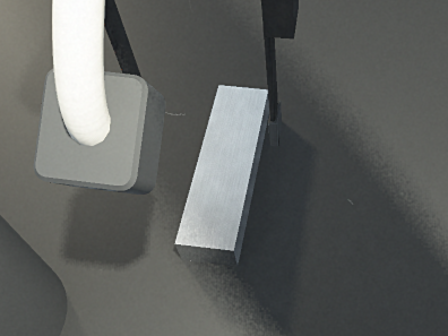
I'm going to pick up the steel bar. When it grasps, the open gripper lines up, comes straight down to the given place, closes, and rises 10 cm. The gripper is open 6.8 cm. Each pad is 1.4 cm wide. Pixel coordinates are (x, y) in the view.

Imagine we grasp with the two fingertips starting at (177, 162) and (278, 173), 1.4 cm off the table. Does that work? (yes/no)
yes
